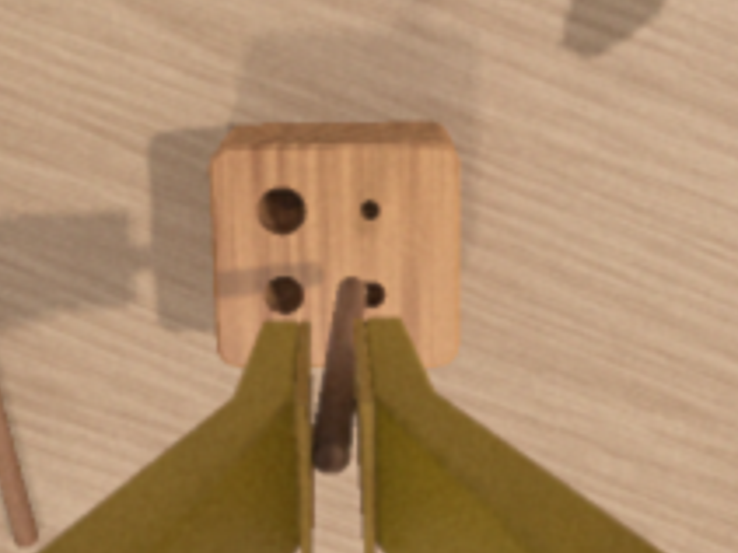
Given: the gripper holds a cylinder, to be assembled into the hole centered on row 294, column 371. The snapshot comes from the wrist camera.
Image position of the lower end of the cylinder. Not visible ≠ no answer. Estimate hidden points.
(351, 289)
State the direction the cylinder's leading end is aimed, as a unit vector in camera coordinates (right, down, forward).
[0.08, -0.22, 0.97]
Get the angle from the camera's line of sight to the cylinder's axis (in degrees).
20
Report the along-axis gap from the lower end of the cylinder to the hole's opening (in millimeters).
10
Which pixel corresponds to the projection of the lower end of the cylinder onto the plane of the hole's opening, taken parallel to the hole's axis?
(352, 270)
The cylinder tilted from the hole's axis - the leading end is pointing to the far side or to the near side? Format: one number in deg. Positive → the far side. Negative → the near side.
-1
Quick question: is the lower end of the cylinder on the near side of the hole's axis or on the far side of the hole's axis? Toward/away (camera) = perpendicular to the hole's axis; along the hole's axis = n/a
Near side
